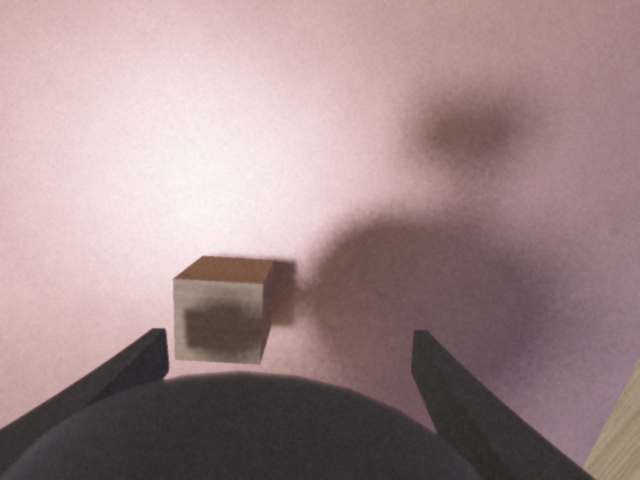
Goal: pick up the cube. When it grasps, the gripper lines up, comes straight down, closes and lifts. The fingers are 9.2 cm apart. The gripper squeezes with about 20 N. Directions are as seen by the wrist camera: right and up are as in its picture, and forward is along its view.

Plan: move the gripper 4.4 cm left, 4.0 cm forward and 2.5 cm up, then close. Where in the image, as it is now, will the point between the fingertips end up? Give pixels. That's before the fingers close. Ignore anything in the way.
[207, 273]

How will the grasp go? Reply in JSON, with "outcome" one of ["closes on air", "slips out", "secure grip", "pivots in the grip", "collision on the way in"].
{"outcome": "secure grip"}
